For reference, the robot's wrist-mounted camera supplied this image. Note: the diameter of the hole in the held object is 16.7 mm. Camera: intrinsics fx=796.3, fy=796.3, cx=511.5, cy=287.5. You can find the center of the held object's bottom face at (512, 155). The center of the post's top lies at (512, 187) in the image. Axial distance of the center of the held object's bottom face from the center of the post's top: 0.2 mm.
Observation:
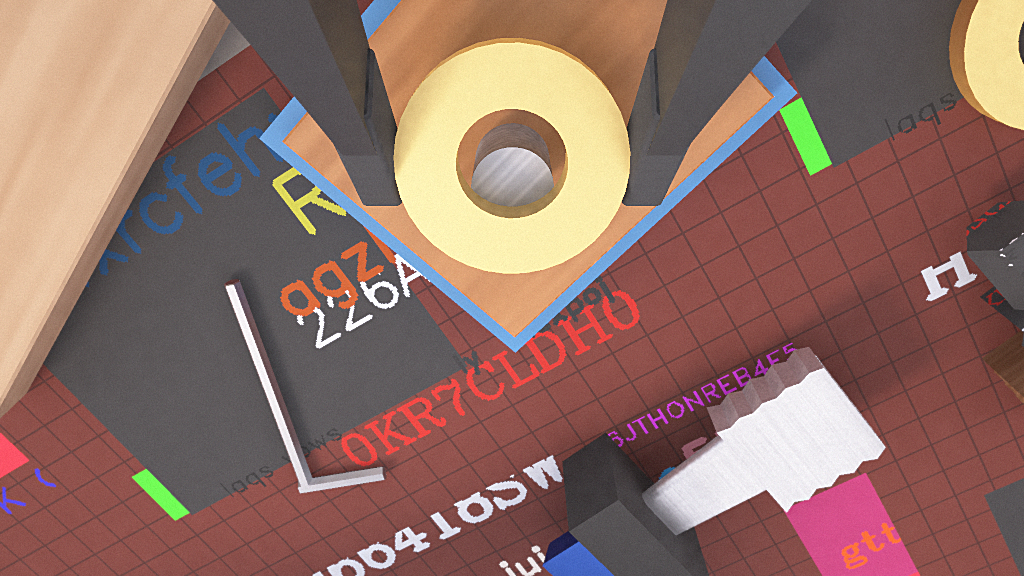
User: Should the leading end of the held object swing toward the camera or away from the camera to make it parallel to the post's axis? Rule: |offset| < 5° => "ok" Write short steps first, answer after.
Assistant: If it were straight, the held object would be seen about 15° from end-on
It's seen about 15° from end-on
Its tail end leans 15 - 15 = 0°
Answer: ok
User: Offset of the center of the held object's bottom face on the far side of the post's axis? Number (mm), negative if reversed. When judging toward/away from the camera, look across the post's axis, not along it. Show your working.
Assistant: Leading end at (512, 155), post at (512, 187)
Gap along the axis ≈ 0.2 mm
Pushed straight on, it lands at (512, 154)
Its miss has a component of 33.0 px toward the camera
Scale that way ≈ 6.21 px/mm
Offset = 33.0 / 6.21 = 5.3 mm
Answer: -5.3
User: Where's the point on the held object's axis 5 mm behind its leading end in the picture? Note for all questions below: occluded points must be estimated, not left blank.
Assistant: (512, 164)
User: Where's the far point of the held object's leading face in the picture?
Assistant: (512, 259)
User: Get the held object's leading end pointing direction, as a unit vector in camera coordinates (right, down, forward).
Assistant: [0.00, -0.41, 0.91]
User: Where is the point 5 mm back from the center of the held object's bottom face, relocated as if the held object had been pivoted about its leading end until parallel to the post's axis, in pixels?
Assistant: (512, 164)
